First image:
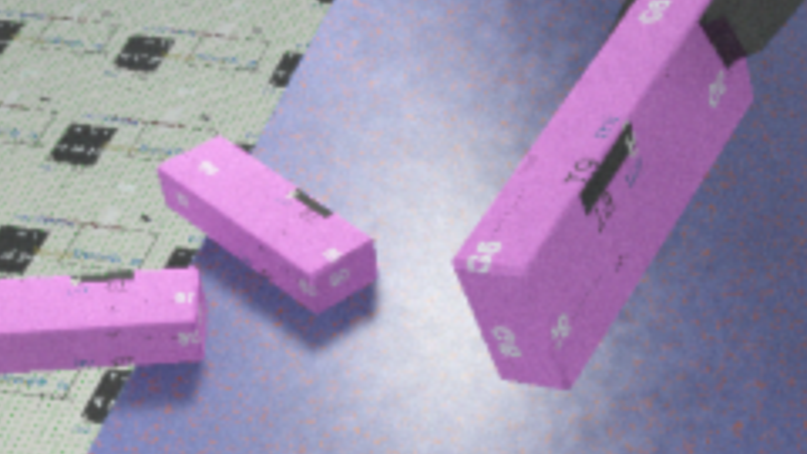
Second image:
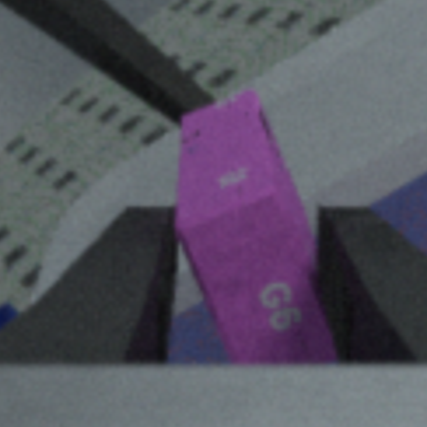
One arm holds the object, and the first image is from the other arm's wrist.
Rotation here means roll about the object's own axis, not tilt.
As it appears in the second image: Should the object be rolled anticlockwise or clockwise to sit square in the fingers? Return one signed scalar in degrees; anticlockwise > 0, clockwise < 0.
-22

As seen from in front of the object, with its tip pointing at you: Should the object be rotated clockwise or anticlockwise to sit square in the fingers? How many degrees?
22° anticlockwise
